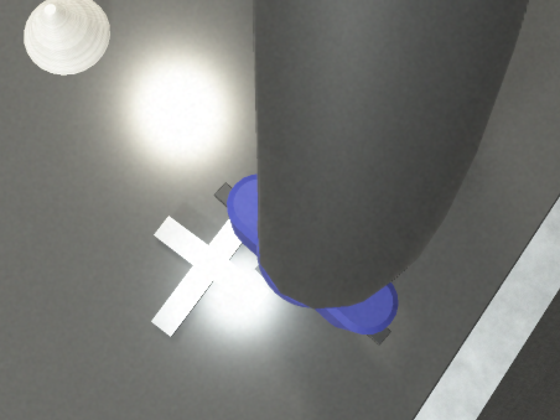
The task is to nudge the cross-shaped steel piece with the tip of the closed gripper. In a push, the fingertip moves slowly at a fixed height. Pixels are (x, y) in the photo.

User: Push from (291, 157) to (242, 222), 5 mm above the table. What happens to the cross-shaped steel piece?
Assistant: It slides along with almost no turn.

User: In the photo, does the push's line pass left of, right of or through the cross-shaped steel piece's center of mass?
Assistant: Through it

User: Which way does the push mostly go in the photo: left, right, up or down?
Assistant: down
